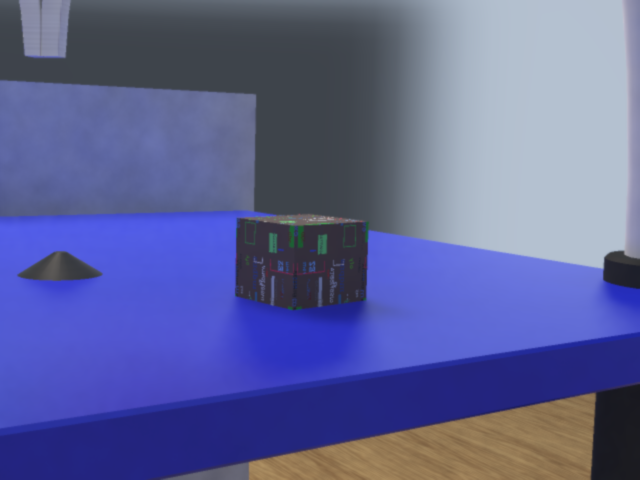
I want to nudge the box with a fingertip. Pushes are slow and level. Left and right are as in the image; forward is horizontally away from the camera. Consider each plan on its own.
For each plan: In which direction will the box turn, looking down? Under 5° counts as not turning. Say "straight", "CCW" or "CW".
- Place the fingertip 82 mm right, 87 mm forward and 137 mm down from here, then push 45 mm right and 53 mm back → CCW
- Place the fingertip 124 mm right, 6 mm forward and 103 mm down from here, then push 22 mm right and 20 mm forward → CCW
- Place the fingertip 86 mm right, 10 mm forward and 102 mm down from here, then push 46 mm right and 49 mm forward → CW
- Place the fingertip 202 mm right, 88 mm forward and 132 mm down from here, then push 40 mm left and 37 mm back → CW
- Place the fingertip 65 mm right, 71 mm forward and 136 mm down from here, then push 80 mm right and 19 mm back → CCW
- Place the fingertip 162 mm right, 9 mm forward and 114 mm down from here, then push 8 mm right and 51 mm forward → CCW
